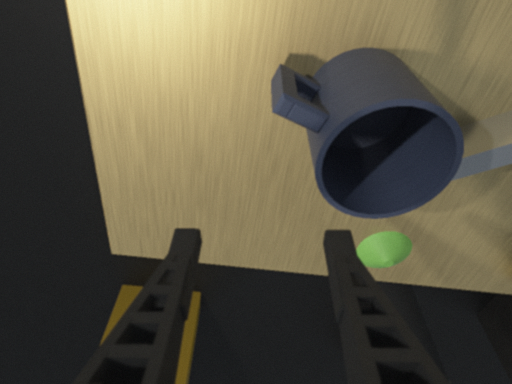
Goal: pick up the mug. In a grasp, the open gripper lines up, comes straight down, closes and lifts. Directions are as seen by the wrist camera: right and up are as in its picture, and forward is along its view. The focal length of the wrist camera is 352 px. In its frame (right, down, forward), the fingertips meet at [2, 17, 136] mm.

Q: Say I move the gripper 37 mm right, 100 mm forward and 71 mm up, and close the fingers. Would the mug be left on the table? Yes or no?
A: No
